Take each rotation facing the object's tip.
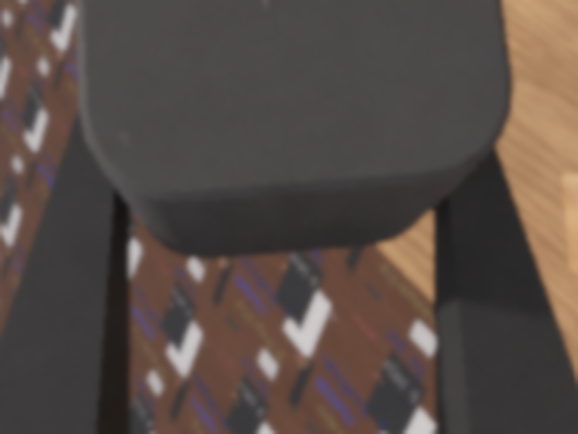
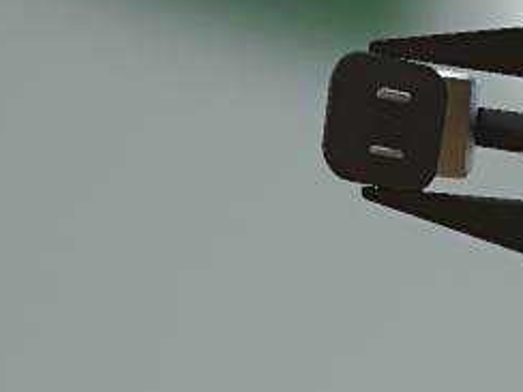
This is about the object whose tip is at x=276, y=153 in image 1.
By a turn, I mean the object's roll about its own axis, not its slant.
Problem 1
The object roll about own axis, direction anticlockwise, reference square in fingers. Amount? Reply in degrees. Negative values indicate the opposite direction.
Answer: -4
